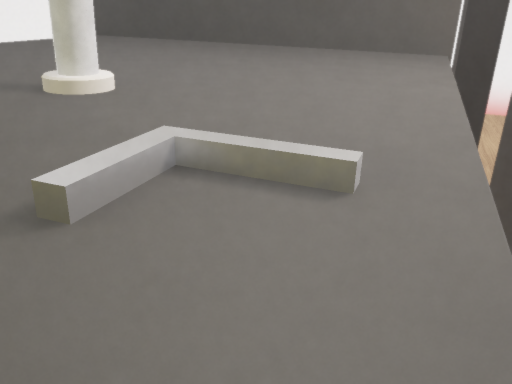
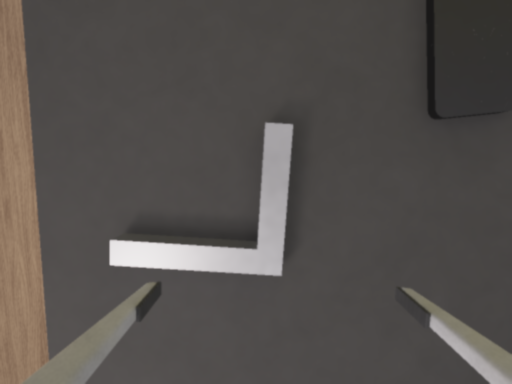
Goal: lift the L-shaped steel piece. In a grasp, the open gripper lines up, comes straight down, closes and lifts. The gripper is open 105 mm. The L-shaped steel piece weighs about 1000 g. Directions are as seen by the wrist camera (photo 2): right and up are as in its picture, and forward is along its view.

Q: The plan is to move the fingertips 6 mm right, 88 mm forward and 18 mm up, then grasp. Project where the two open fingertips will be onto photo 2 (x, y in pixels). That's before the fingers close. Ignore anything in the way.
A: [212, 221] and [337, 224]

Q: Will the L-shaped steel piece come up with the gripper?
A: No.
